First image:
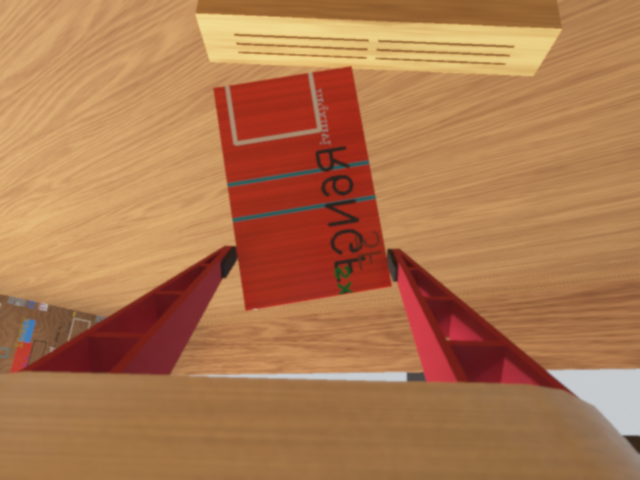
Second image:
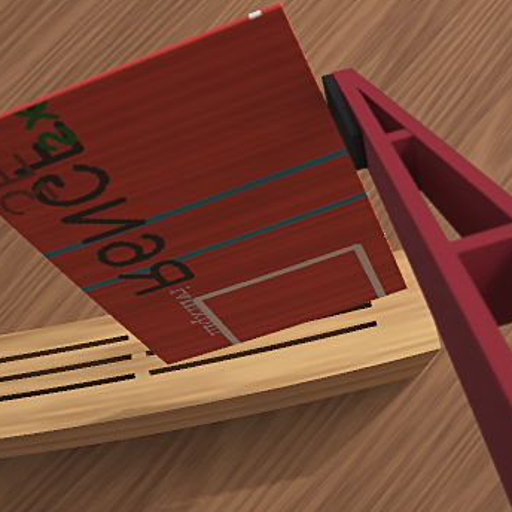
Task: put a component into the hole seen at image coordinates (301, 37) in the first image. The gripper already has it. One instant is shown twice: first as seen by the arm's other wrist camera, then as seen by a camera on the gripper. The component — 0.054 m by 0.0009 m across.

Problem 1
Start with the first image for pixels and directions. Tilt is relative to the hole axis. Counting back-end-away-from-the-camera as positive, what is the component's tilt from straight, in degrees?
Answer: 13 degrees
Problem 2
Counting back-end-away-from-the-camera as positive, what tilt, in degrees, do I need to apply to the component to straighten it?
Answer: -13 degrees
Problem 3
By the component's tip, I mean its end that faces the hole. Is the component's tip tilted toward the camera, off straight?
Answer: Yes.
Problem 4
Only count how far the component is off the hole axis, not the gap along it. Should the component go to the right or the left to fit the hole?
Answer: It should go to the right.
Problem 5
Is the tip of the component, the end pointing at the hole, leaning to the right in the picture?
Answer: No
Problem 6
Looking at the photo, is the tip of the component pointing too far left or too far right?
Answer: It's pointing too far left.
